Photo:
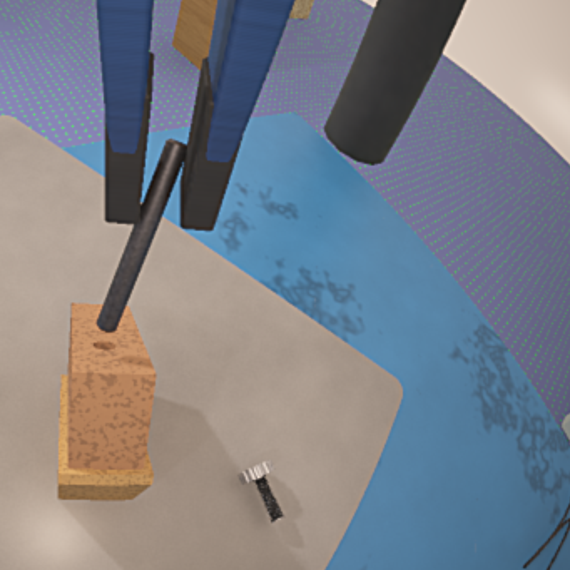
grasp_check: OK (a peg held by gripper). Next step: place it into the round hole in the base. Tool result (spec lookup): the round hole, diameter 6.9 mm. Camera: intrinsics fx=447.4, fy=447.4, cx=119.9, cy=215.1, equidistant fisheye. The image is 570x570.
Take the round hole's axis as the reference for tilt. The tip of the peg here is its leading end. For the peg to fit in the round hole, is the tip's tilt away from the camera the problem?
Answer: Yes

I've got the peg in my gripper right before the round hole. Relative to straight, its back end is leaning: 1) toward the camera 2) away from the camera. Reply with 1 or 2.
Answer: 1

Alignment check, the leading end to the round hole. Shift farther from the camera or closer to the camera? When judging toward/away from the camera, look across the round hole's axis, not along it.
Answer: Farther

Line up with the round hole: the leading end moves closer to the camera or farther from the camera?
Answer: Farther

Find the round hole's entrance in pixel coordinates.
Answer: (104, 345)

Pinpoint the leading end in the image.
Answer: (105, 328)

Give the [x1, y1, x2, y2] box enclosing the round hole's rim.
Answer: [93, 340, 116, 349]

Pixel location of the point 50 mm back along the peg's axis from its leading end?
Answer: (171, 159)

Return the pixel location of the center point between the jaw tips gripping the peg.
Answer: (160, 202)

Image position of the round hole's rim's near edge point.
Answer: (104, 349)

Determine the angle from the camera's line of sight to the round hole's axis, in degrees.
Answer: 67.1°

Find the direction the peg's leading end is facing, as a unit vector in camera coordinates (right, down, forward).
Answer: [-0.34, 0.92, 0.21]

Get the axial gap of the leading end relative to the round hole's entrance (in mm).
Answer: 8 mm

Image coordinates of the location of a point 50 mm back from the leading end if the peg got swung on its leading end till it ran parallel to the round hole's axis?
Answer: (119, 147)

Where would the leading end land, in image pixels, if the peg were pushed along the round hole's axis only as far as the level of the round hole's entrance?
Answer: (103, 355)
